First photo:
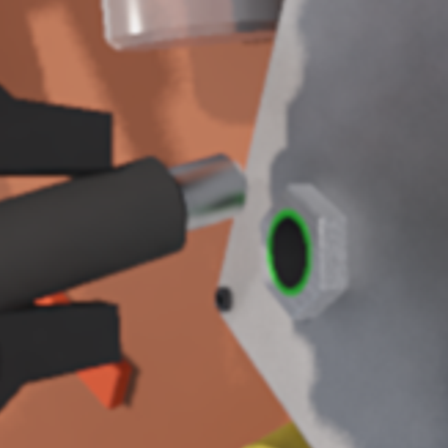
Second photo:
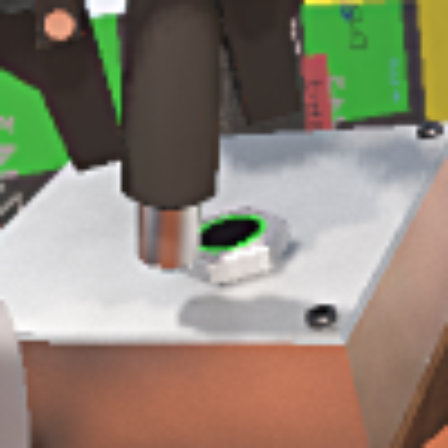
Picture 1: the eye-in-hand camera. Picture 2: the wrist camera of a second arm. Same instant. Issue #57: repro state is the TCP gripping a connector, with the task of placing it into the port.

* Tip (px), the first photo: (236, 181)
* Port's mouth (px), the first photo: (288, 252)
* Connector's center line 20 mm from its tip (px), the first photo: (129, 215)
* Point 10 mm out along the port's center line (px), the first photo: (231, 255)
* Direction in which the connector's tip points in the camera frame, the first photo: [0.85, -0.31, 0.43]
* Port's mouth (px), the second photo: (228, 233)
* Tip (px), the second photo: (167, 263)
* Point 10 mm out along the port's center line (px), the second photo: (216, 184)
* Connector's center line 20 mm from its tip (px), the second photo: (169, 155)
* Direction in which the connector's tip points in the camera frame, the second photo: [-0.05, 0.94, 0.34]
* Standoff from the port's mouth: 3.0 mm
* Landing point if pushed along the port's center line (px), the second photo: (171, 278)
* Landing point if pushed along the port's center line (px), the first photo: (251, 181)

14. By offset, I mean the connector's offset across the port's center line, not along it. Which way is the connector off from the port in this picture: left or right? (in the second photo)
left

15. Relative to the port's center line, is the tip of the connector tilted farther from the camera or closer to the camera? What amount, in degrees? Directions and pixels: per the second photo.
0°

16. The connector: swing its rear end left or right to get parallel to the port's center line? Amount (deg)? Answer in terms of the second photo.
15° left

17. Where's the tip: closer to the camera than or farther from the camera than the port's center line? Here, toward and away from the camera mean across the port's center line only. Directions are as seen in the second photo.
Closer

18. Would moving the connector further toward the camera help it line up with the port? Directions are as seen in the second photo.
No

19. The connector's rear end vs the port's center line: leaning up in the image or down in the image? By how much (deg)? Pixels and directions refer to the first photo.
15° down

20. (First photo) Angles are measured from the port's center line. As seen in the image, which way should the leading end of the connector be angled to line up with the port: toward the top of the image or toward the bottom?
bottom

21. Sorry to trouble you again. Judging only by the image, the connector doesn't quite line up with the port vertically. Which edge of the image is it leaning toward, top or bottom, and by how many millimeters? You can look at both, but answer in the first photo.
Top, 11.9 mm
